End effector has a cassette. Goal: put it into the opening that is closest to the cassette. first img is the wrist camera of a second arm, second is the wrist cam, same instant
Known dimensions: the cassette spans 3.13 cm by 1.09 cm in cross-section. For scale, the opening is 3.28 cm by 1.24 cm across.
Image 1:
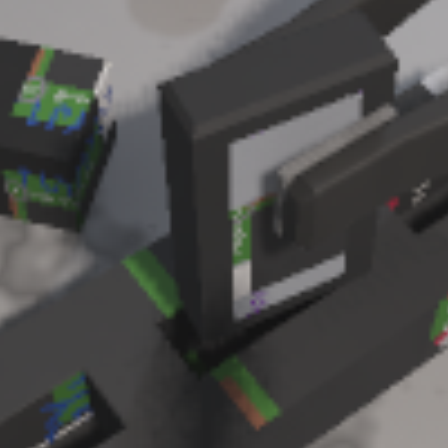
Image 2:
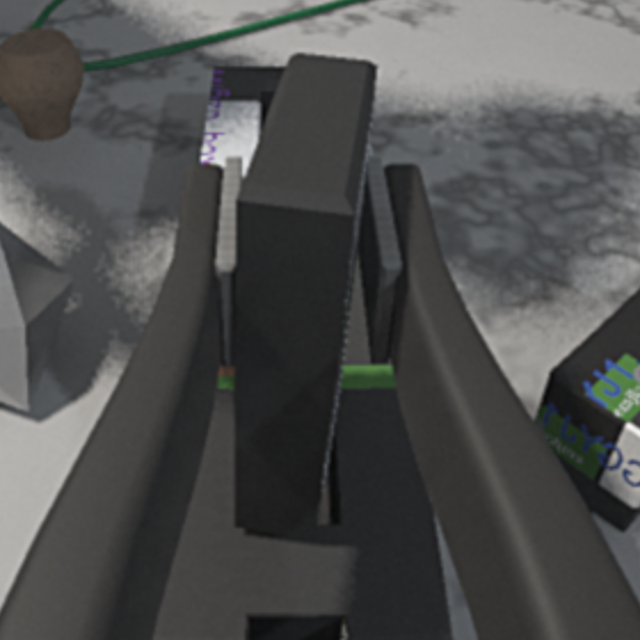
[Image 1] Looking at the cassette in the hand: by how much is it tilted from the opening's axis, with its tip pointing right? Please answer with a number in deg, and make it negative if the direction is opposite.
+1

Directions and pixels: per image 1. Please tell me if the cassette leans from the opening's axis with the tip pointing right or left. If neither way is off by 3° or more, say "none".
none

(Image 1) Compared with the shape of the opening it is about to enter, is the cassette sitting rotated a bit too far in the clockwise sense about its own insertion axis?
Yes

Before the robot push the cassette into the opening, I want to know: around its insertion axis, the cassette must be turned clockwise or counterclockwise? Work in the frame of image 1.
Counterclockwise

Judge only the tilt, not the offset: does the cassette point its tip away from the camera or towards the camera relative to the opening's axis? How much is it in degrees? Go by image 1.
towards, 1°

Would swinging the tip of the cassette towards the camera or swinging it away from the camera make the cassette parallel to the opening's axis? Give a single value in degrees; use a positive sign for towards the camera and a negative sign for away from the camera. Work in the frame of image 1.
-1

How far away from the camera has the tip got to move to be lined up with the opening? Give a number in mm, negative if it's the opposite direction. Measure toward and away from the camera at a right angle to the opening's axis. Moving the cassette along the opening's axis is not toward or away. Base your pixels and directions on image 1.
-2.2

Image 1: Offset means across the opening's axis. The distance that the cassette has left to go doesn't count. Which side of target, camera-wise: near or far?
Far.

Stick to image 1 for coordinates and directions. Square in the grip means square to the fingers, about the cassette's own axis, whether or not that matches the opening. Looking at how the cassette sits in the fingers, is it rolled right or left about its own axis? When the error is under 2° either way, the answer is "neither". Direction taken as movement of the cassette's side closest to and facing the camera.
left
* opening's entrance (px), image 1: [256, 299]
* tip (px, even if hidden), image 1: [274, 287]
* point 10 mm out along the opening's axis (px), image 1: [257, 268]
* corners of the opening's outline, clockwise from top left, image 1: [156, 323], [309, 226], [354, 275], [198, 377]
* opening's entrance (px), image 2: [292, 434]
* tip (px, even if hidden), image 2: [292, 451]
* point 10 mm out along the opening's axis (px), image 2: [293, 391]
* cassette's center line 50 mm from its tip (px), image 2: [314, 169]
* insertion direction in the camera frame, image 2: [0.00, 0.86, 0.52]
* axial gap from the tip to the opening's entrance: 0.4 mm
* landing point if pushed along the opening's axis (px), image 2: [292, 453]
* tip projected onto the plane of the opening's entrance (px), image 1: [274, 288]
